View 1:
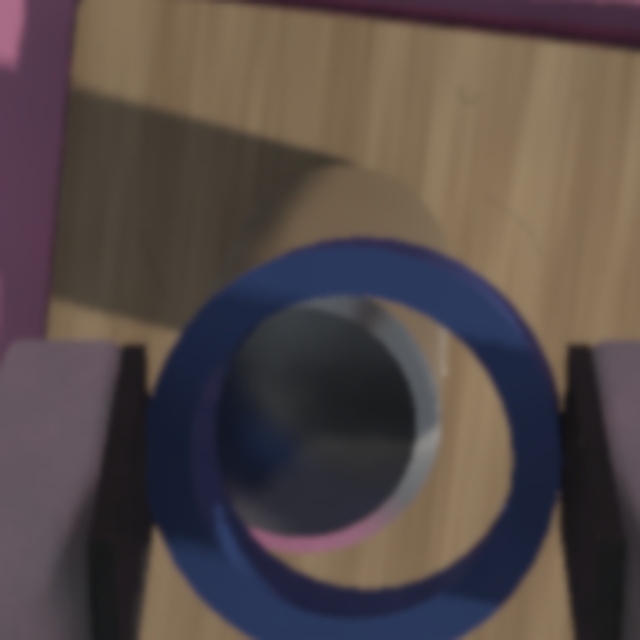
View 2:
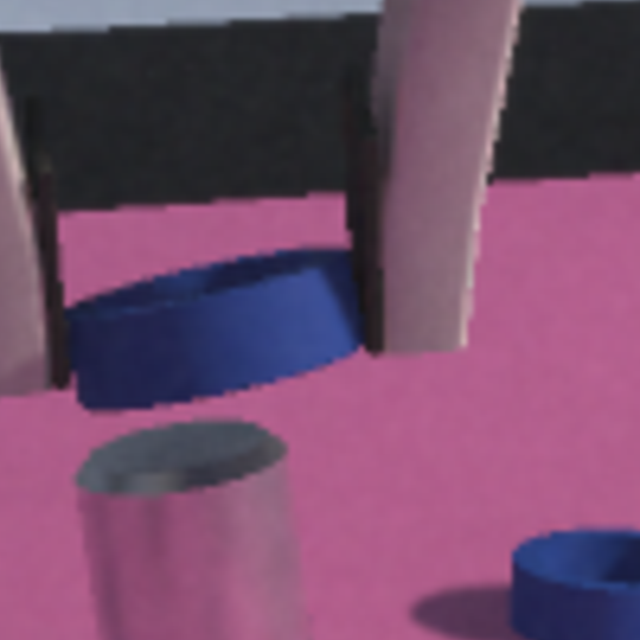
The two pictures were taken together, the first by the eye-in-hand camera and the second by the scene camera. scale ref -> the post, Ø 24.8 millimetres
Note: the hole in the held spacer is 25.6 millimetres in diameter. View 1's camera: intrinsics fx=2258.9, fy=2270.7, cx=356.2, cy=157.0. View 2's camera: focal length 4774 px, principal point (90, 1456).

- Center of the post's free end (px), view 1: (298, 423)
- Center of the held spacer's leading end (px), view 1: (365, 435)
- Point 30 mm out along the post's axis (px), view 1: (265, 535)
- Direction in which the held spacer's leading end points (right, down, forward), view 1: [0.12, -0.04, 0.99]
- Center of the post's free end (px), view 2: (177, 445)
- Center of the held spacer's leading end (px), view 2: (222, 375)
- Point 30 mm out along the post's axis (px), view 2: (140, 183)
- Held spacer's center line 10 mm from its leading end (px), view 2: (203, 287)
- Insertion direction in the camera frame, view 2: [0.15, 0.88, 0.44]
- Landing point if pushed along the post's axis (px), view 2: (230, 435)
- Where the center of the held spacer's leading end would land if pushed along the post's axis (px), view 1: (369, 413)
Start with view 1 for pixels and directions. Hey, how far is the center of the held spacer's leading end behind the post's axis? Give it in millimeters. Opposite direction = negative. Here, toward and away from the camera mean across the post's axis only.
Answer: -2.4
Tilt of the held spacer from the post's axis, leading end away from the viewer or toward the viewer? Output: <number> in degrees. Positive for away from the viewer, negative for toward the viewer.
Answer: 6
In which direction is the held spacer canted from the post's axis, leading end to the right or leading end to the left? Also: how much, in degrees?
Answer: Right, 5 degrees
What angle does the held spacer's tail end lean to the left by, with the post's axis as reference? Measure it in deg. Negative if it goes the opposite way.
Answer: 5
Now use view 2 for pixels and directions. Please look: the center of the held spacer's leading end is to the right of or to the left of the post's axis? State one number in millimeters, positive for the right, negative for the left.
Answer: 6.1
